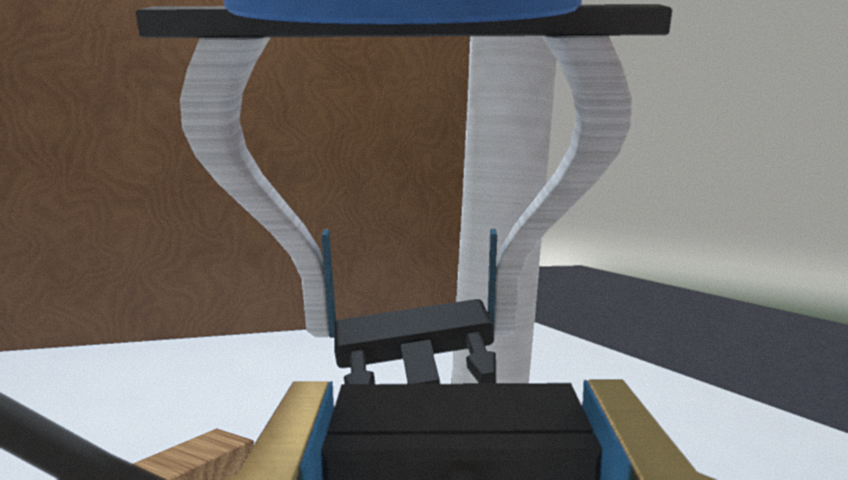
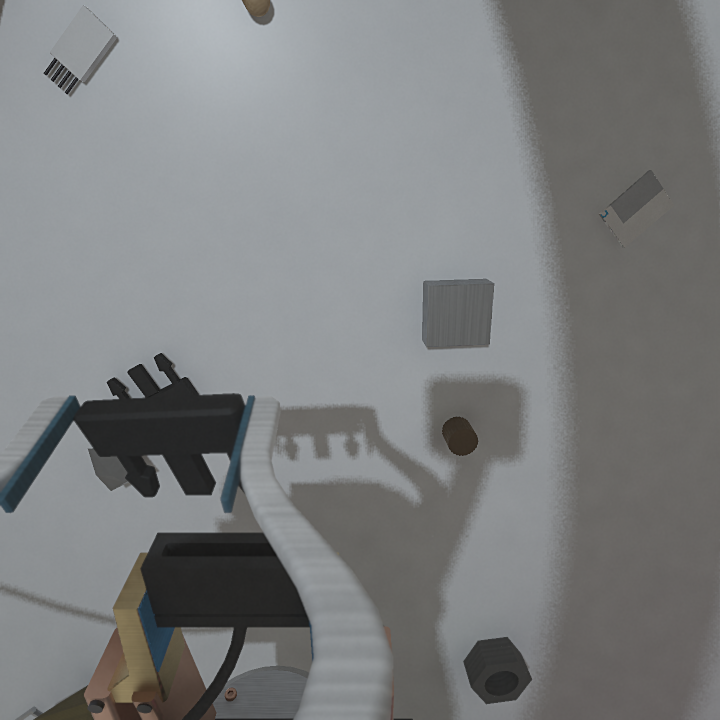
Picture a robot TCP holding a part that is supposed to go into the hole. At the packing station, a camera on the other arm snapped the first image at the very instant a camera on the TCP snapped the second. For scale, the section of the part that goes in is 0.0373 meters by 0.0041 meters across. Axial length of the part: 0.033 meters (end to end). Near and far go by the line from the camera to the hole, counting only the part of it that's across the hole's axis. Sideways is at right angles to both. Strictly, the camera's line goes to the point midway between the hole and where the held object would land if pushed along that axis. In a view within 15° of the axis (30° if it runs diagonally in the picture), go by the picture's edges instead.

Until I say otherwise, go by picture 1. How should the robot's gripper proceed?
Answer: Swing the part's back end 7.8° right and 11.3° away from the camera, pivoting on its leading end. Roll it 5.7° counterclockwise, as seen from its back end. Shift the part 6.5 mm right and 3.8 mm towards the camera. Then push it straight in.
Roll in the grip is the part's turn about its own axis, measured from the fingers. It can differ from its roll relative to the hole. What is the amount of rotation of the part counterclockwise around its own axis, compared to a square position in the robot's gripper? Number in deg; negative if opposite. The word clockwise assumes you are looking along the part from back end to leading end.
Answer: -4.9
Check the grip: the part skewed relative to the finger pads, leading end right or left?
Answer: Right
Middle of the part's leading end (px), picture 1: (425, 390)
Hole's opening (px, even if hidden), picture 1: (456, 412)
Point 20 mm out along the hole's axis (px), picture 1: (453, 371)
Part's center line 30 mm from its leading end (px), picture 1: (410, 323)
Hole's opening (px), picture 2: (229, 549)
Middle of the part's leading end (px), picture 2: (201, 490)
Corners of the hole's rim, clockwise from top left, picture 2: (166, 543), (297, 543), (295, 556), (160, 556)
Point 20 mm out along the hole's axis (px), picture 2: (220, 496)
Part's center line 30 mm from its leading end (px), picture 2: (159, 412)
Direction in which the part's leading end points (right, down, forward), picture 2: [0.14, 0.78, 0.61]
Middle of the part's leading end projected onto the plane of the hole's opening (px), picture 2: (211, 539)
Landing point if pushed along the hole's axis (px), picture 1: (424, 430)
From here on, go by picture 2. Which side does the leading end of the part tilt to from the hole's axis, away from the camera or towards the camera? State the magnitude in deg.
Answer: Away, 7.4°
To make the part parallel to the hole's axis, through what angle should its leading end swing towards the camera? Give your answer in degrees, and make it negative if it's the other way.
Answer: +7.4
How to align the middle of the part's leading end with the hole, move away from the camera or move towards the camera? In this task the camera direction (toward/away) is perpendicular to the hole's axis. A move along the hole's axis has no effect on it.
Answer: Towards
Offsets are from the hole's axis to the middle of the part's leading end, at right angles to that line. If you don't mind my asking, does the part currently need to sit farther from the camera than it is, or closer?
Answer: closer
